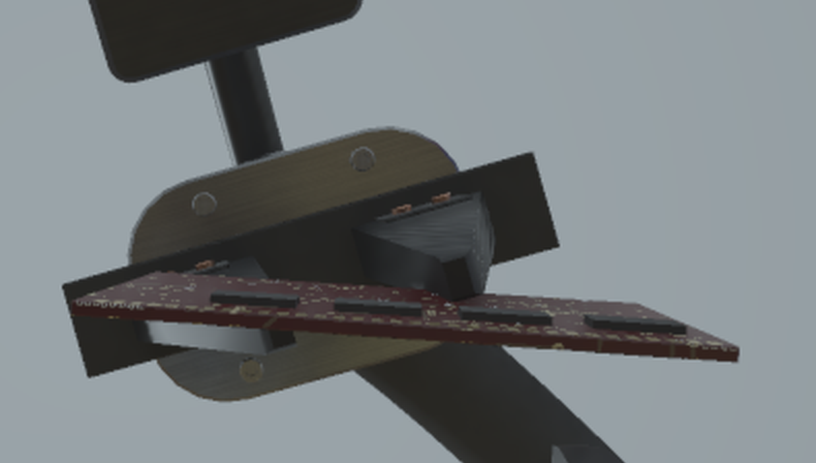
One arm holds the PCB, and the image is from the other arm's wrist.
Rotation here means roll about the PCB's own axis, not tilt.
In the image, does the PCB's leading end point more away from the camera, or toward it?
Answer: Toward
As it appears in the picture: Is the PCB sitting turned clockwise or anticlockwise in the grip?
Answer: Clockwise
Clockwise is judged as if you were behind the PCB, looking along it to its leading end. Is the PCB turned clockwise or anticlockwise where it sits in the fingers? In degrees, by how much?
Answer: Anticlockwise, 19 degrees
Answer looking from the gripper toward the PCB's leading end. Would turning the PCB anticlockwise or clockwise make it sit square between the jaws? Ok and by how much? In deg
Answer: Clockwise, 19 degrees
